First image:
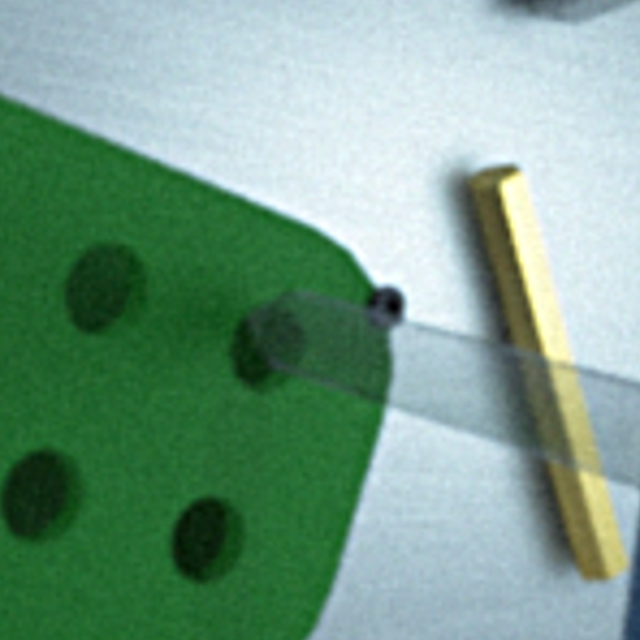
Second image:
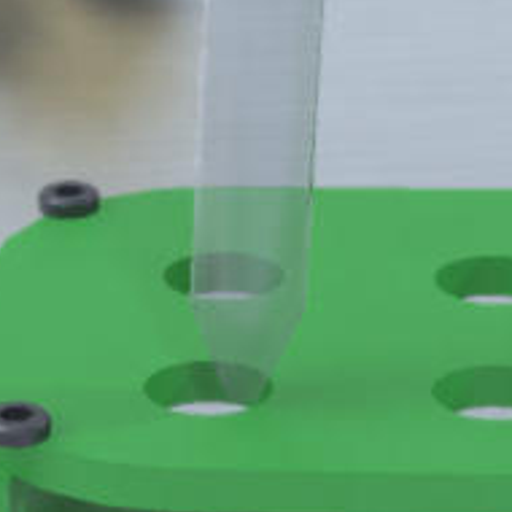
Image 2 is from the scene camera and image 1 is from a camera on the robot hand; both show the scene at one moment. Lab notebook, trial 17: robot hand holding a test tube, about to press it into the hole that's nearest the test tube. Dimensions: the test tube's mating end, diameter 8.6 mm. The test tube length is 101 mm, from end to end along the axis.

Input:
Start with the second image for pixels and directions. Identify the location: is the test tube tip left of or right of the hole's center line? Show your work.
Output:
Tip at (242, 398), hole at (208, 387)
Gap along the axis ≈ 0.2 mm
Pushed straight in, it lands at (242, 401)
Its miss has a component of 34.0 px right
Scale that way ≈ 13.33 px/mm
Offset = 34.0 / 13.33 = 2.6 mm
=> Right
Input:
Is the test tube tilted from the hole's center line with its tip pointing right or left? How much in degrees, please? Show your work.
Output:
Tip at (242, 398)
20 mm back along its center line: (256, 145)
If it were straight, that would be at (241, 147)
The difference has a component of 15.3 px right
At about 13.77 px/mm, that's 15.3 / 13.77 = 1.1 mm
Its tail end leans asin(1.1 / 20) = 3° that way, so its tip points left
=> 3° left
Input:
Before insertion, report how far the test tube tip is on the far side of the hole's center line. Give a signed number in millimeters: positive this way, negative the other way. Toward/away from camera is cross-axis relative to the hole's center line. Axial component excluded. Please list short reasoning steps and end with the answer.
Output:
The second image: tip at (242, 398), hole at (208, 387)
The first image: tip at (256, 320), hole at (267, 348)
Let g be the gap along the axis, d the offset away from the second image's camera, and s the offset to the right in the second image
s ≈ 2.6 mm
In the second image it looks -0.9 mm out along the axis: 0.91 g + 0.41 d = -0.9
In the first image it looks -2.6 mm across the axis (down is positive): 1.0 d - 0.01 s = -2.6
Solving: g = 0.2 mm, d = -2.6 mm
=> -2.6
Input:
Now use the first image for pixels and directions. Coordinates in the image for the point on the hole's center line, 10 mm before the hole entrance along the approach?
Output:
(321, 362)
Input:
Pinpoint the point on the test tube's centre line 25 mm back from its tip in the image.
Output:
(388, 359)
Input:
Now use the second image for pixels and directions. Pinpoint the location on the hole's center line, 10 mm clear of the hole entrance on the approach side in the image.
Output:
(207, 264)
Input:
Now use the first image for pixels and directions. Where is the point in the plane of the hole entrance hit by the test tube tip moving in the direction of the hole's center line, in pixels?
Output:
(255, 320)
